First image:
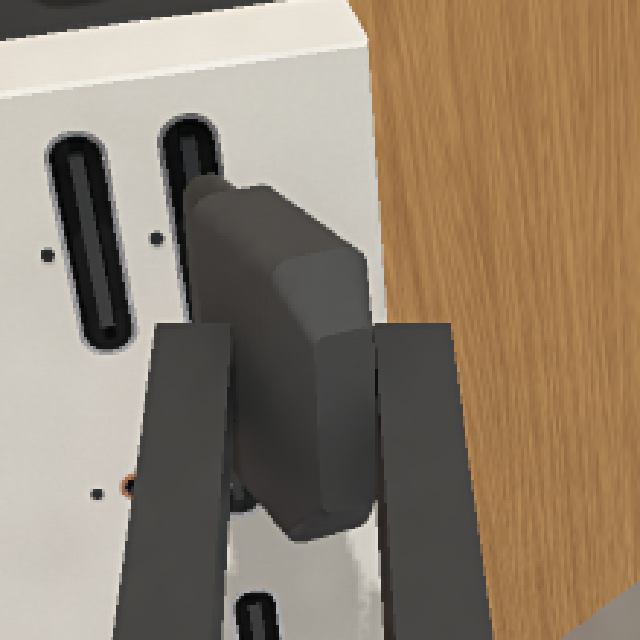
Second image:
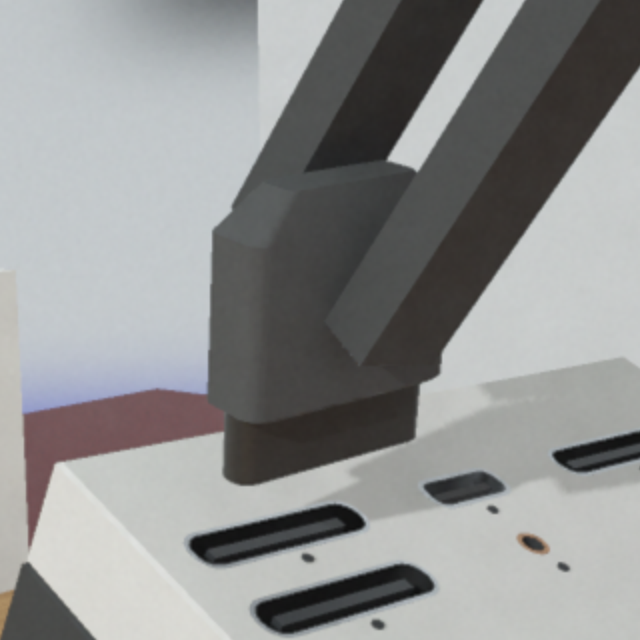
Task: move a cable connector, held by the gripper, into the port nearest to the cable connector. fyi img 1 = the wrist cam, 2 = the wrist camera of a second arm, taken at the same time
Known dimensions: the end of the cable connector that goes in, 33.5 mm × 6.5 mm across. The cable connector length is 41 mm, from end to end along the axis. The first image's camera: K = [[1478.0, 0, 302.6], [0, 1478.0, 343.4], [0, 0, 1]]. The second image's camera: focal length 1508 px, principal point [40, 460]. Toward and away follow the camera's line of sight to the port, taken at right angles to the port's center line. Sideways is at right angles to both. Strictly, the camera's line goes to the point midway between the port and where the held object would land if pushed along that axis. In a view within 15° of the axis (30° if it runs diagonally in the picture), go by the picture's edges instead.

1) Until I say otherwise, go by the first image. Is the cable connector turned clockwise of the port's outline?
Yes.

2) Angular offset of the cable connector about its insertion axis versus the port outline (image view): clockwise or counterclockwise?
clockwise

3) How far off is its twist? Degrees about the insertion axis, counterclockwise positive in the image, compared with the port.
-4.7

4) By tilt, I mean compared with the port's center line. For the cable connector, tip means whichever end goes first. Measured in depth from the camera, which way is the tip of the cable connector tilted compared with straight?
Away from the camera

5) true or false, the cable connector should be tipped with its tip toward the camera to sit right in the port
true

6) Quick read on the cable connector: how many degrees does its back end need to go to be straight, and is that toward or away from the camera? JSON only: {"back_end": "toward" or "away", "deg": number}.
{"back_end": "away", "deg": 5.8}

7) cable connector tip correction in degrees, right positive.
16.1

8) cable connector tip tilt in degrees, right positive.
-16.1

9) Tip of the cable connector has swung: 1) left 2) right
1

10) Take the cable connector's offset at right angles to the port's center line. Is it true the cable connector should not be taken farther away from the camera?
Yes
